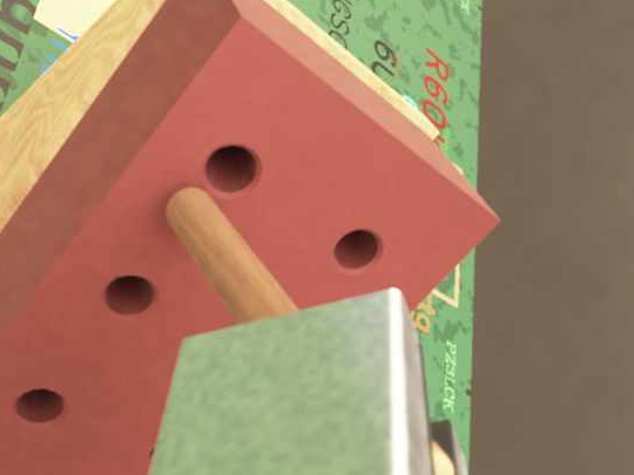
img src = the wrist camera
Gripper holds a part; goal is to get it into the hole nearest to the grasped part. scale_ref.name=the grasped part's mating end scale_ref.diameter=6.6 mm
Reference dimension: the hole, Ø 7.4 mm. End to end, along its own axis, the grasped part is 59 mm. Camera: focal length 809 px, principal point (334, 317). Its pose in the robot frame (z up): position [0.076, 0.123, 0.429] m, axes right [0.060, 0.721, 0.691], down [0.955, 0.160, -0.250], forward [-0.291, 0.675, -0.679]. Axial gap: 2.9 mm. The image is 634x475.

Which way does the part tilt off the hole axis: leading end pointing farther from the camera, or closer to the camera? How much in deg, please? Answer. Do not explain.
farther, 1°
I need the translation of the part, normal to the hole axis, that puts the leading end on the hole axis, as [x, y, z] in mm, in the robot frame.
[-3.1, 3.6, 5.9]
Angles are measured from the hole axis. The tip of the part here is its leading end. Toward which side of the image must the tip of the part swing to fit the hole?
Right
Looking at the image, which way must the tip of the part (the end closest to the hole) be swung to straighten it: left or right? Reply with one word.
right
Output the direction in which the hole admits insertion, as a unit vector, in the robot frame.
[-0.81, 0.21, -0.55]
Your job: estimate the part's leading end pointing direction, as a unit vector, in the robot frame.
[-0.74, 0.09, -0.67]
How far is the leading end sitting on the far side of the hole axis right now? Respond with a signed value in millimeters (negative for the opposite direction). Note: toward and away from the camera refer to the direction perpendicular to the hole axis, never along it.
2.1
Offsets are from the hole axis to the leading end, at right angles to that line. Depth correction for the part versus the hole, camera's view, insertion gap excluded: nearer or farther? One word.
nearer
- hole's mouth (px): (231, 171)
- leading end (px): (189, 209)
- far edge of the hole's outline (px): (238, 193)
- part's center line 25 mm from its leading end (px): (256, 301)
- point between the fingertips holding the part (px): (334, 405)
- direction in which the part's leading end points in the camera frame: [-0.44, -0.52, 0.73]
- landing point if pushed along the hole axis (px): (186, 199)
